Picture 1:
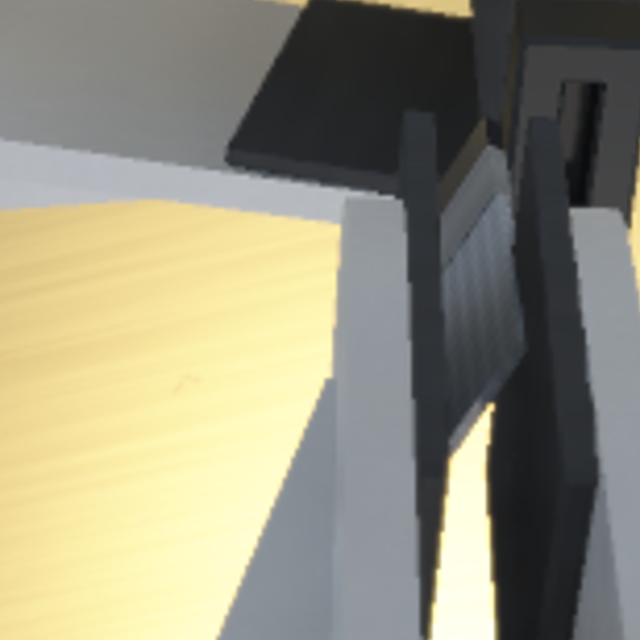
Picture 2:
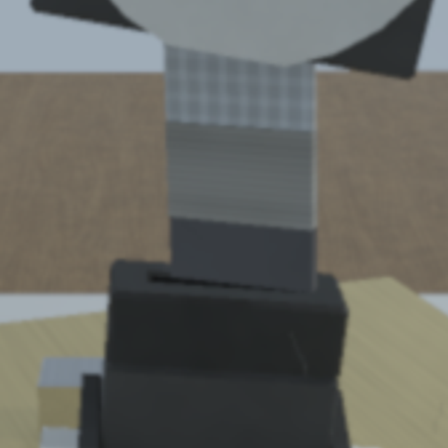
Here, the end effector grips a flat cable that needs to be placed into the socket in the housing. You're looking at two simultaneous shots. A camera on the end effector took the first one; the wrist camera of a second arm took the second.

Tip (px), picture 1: [447, 189]
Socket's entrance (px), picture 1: [573, 168]
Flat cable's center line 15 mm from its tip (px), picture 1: [458, 313]
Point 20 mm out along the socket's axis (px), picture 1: [605, 377]
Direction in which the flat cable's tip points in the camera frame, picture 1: [0.00, -0.42, 0.91]
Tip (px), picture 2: [243, 281]
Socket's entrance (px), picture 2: [227, 281]
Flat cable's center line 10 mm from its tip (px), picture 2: [240, 124]
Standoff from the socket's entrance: 2.5 mm
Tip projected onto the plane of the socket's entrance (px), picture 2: [239, 318]
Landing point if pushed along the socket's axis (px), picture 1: [445, 166]

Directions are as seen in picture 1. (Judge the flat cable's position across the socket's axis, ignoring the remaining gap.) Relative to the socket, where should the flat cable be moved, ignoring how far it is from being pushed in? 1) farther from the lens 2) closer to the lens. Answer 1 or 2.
1

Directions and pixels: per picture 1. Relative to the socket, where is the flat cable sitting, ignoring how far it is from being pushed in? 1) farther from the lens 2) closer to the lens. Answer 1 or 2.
2

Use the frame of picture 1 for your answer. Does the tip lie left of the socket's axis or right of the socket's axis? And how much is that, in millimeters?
7.0 mm left

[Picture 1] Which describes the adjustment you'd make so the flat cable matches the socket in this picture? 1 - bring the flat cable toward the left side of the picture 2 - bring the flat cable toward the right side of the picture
2

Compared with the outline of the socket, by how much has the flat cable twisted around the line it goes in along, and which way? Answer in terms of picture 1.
Clockwise, 26.7°.

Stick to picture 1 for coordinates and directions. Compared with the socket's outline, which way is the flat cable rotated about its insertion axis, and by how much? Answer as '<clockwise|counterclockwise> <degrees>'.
clockwise 26.7

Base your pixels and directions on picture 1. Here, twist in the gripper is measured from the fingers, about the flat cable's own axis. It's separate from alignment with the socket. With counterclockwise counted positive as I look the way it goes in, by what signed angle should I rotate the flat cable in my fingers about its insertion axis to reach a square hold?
26.8°

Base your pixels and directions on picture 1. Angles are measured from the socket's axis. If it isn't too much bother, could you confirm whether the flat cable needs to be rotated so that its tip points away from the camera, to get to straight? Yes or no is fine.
No

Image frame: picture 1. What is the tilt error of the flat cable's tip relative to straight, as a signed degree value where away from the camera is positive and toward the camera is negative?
+6.9°

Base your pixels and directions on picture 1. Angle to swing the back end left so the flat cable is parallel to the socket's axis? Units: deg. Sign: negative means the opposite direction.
1.0
